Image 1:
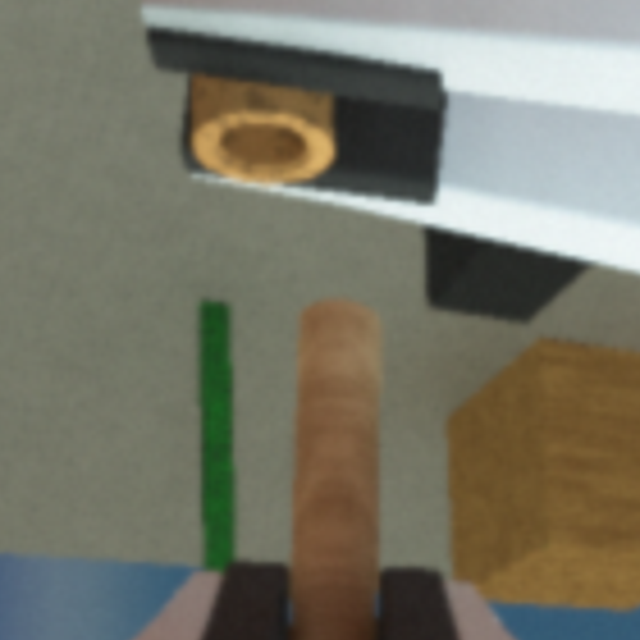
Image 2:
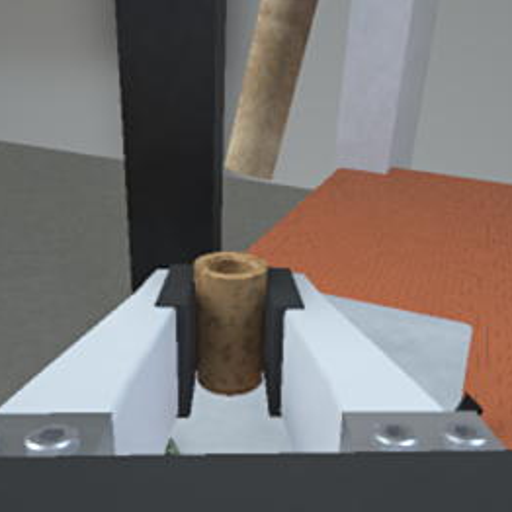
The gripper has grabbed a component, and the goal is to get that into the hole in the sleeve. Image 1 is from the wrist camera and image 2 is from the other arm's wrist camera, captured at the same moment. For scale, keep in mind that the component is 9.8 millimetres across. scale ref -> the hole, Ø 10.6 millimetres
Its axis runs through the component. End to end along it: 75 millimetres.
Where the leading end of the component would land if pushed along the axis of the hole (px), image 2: (246, 279)
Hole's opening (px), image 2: (231, 264)
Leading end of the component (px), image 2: (248, 171)
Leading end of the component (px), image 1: (340, 324)
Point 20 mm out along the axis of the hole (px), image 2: (231, 177)
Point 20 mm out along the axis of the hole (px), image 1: (267, 308)

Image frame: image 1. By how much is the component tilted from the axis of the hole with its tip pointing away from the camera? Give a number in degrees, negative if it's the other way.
12
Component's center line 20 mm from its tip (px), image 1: (336, 474)
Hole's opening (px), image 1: (263, 149)
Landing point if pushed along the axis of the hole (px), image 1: (334, 135)

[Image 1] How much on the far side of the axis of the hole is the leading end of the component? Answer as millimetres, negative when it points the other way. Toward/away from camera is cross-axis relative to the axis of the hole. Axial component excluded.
-4

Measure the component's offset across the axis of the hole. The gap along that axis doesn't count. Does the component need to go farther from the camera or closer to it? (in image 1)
Farther from the camera, by 4 mm.

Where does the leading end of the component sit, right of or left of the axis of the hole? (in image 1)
Right

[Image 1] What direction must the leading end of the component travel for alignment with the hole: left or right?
Left

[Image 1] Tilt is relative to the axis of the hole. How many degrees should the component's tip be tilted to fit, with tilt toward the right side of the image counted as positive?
-3°
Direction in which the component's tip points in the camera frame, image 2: [-0.28, 0.86, 0.42]
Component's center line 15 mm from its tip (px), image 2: (267, 93)

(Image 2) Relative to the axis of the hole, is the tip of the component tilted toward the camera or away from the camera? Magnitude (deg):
Toward, 2 degrees

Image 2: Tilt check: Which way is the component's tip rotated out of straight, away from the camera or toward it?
The tip is rotated 2° toward the camera.
